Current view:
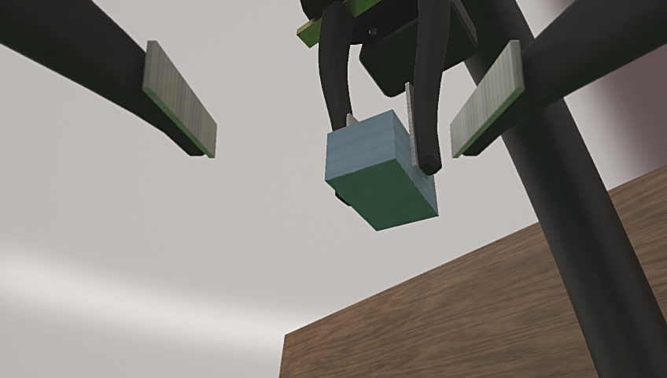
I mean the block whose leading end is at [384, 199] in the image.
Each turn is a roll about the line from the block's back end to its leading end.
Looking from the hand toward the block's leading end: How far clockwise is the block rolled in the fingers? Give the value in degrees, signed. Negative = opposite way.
-8
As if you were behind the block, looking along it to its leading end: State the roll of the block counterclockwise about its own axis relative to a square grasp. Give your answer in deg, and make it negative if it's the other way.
8
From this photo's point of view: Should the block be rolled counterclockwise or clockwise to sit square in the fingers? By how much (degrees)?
counterclockwise, 8 degrees
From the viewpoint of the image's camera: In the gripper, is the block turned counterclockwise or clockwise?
clockwise
